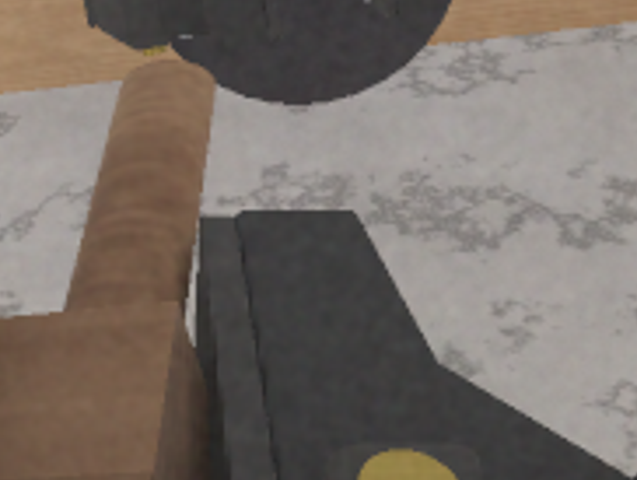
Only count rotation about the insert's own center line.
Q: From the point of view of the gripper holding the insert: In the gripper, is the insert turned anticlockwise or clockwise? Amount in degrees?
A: 16.0° anticlockwise
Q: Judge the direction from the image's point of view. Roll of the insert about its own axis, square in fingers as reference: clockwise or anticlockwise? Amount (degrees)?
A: 16.0° anticlockwise
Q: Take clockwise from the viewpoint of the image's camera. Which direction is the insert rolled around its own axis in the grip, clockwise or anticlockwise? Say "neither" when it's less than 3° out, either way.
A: anticlockwise
